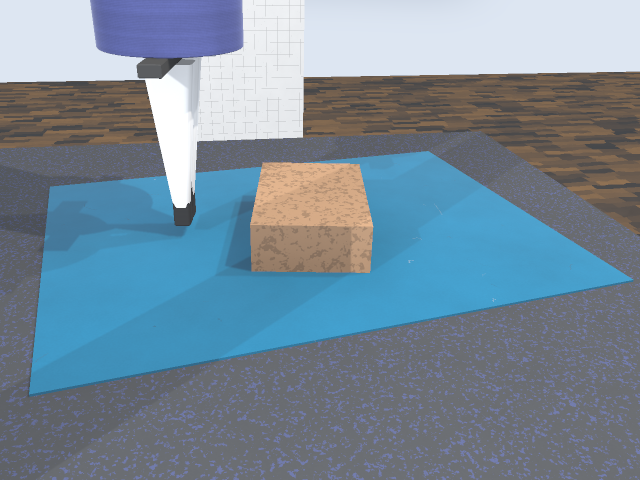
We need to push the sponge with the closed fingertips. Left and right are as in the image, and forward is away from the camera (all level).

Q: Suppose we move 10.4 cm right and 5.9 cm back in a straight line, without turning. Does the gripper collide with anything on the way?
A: Yes
